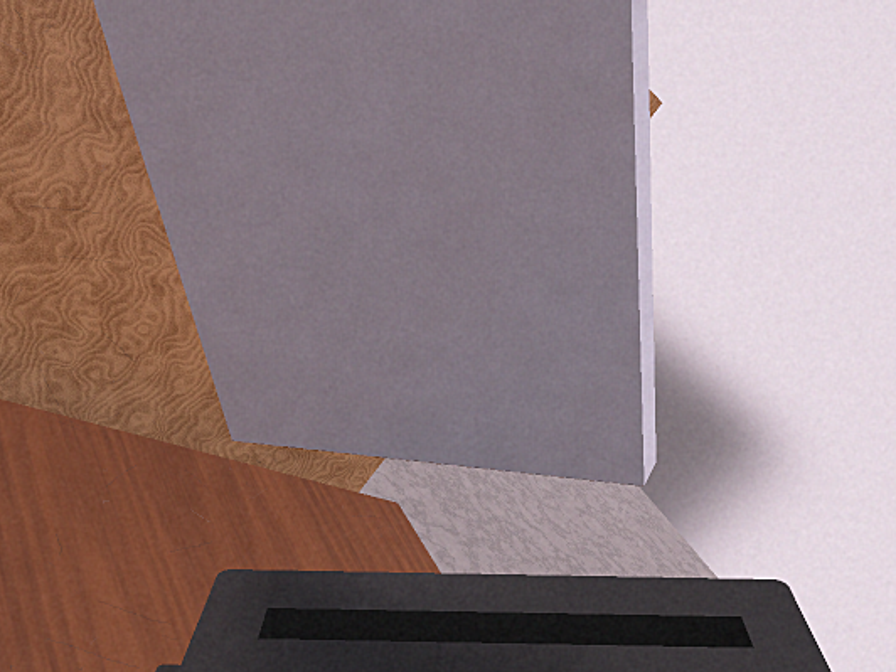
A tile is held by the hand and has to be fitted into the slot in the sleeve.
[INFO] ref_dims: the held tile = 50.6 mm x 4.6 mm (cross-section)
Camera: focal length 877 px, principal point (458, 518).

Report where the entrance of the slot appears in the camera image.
(505, 627)

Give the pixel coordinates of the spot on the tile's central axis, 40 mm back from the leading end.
(351, 49)

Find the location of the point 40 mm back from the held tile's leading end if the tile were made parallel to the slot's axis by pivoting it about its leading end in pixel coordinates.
(422, 44)

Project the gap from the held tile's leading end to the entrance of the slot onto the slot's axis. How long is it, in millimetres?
12.8 mm

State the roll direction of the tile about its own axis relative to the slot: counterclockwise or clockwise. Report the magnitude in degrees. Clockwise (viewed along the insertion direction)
clockwise, 24 degrees

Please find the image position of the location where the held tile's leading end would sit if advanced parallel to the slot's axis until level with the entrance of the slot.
(425, 546)

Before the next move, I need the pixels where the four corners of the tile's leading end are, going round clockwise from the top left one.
(232, 442), (254, 424), (656, 464), (644, 487)

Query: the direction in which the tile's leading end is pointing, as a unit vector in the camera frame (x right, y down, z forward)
[0.14, 0.83, 0.54]

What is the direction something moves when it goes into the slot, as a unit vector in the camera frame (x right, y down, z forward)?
[-0.01, 0.84, 0.55]

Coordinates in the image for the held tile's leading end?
(424, 452)

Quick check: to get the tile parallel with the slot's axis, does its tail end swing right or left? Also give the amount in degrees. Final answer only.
right, 9 degrees

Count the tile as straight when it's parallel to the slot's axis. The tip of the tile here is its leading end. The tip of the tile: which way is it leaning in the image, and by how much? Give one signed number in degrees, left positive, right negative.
-9°

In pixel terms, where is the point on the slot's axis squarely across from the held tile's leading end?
(510, 526)

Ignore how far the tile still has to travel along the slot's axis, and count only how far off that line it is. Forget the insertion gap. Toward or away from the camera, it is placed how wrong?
Too far away from the camera

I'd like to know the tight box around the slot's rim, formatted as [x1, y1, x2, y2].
[257, 607, 754, 648]
